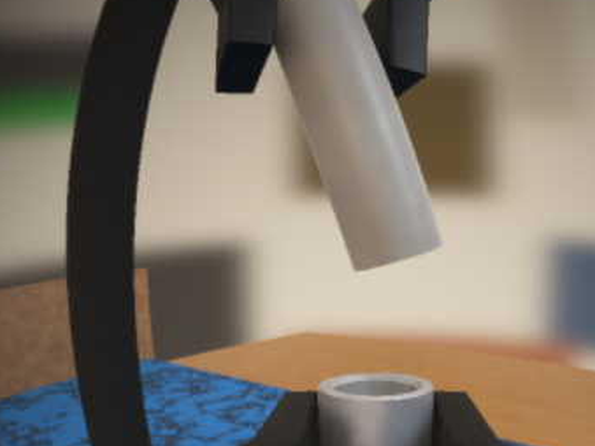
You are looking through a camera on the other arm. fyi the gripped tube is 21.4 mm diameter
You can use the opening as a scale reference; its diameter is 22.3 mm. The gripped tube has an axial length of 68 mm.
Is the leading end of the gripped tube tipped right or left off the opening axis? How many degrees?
Right, 18°
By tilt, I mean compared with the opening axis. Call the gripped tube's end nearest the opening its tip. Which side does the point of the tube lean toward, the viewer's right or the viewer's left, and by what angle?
The viewer's right, 18°
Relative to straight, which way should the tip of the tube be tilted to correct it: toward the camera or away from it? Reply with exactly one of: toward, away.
toward
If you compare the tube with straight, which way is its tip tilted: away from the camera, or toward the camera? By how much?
Away from the camera, 10 degrees
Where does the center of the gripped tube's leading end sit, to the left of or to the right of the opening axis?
Right
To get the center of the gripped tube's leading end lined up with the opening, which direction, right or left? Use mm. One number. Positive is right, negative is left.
-5
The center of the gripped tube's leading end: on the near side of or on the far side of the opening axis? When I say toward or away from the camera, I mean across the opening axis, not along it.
Near side
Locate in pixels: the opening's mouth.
(375, 383)
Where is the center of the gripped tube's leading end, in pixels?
(398, 256)
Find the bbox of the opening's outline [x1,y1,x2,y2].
[333, 375, 417, 394]
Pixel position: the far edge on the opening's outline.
(376, 375)
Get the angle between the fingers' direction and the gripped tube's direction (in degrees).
20°
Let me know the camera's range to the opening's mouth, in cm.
10.7 cm
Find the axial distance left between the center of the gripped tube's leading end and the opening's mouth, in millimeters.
32 mm
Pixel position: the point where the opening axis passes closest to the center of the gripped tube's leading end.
(375, 260)
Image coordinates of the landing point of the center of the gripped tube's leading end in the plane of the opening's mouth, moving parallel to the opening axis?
(397, 393)
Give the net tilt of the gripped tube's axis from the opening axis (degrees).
20°
